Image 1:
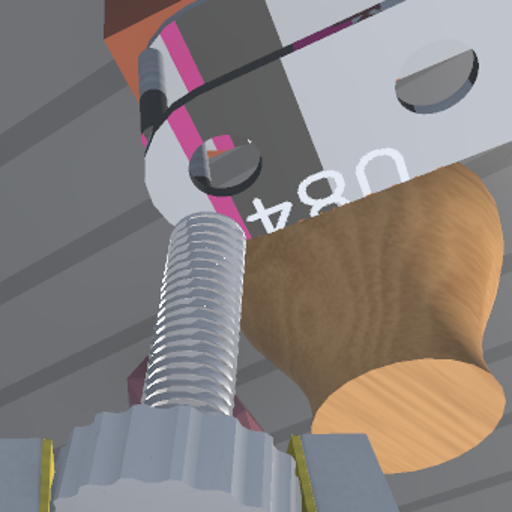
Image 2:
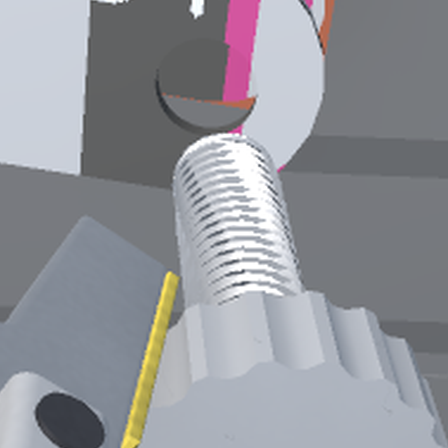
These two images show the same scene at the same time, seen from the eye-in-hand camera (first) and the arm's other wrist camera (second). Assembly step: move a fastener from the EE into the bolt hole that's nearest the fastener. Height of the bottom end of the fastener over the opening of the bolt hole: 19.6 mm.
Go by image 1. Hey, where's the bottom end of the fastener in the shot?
(208, 239)
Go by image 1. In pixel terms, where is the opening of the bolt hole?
(225, 166)
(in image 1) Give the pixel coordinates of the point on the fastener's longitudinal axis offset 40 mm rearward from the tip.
(180, 455)
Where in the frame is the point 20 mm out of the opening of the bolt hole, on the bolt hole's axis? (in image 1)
(237, 241)
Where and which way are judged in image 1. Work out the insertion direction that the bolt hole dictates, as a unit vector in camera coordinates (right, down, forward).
[0.00, -0.73, 0.68]
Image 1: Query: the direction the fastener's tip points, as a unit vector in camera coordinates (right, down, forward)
[0.16, -0.75, 0.65]
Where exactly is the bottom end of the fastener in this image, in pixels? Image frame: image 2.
(224, 178)
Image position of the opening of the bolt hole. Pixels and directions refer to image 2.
(206, 88)
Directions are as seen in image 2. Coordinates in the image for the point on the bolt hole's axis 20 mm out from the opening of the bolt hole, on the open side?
(191, 157)
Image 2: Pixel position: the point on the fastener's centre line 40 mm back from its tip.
(262, 405)
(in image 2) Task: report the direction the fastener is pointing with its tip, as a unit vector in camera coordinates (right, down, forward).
[-0.15, -0.63, 0.76]
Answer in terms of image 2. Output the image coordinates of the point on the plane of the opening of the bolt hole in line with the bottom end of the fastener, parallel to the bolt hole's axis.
(236, 109)
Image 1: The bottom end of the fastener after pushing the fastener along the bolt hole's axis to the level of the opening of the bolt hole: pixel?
(199, 166)
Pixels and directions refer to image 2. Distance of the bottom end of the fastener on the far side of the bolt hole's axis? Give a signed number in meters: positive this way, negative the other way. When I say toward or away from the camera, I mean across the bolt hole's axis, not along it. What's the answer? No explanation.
0.002
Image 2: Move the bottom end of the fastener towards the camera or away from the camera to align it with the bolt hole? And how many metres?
towards, 0.002 m
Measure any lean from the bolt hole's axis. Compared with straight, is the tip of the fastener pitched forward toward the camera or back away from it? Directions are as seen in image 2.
The tip is pitched forward toward the camera.
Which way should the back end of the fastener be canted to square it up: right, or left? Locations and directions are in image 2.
It should be canted left.
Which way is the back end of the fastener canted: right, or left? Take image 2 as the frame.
It's canted right.
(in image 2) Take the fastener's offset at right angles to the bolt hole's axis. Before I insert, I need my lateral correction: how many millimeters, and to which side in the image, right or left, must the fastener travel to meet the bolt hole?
4 mm, left
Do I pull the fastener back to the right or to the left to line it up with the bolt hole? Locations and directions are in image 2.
left
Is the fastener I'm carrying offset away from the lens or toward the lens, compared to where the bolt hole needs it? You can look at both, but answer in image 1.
It's offset toward the lens.
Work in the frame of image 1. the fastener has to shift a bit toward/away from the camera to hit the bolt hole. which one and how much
away, 1 mm
